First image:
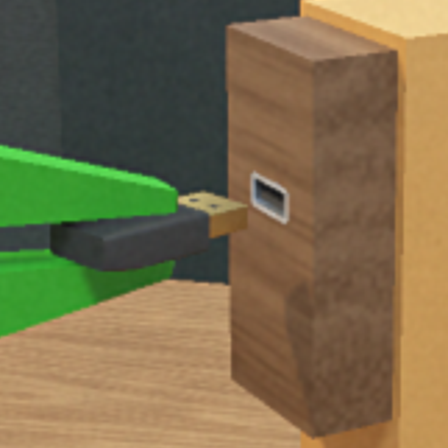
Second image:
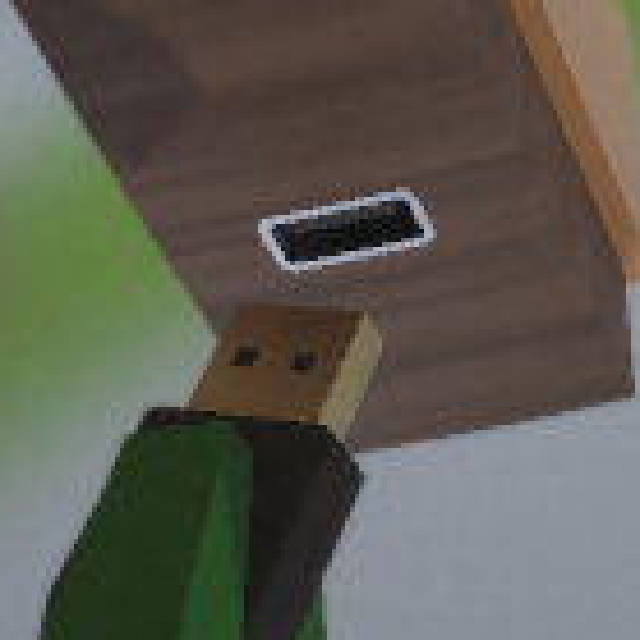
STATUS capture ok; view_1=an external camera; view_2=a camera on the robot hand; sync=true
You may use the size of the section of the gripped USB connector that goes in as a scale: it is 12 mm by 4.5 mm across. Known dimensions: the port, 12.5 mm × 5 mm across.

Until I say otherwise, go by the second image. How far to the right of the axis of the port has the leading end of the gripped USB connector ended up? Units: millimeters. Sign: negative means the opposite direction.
-2

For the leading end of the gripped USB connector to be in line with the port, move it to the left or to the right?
right

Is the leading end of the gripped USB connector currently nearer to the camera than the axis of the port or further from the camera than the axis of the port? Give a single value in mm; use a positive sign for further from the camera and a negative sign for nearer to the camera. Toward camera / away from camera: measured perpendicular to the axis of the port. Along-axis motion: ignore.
1

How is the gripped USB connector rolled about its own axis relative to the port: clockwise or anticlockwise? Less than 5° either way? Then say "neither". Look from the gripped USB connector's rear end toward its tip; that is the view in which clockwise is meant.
neither

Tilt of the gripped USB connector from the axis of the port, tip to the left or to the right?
right

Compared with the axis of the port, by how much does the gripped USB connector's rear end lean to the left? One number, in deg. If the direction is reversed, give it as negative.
15

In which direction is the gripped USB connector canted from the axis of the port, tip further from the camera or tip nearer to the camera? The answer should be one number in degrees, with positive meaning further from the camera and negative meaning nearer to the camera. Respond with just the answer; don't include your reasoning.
-11
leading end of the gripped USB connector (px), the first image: (225, 210)
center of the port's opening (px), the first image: (269, 197)
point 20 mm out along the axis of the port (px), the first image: (173, 213)
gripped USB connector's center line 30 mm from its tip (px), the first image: (104, 239)
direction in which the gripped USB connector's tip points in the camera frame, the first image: [0.66, -0.17, 0.73]
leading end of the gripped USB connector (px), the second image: (310, 321)
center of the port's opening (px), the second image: (346, 231)
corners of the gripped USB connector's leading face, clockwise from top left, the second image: (236, 300), (365, 309), (387, 342), (259, 333)
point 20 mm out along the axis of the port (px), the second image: (328, 406)
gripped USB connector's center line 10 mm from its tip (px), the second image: (265, 419)
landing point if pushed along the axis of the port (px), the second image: (321, 235)
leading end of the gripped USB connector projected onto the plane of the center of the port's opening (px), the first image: (275, 201)

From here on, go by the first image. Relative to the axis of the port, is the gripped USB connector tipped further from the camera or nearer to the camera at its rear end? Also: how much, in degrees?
nearer, 18°

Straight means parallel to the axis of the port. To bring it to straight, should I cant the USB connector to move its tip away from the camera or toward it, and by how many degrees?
Tip toward the camera, 18°
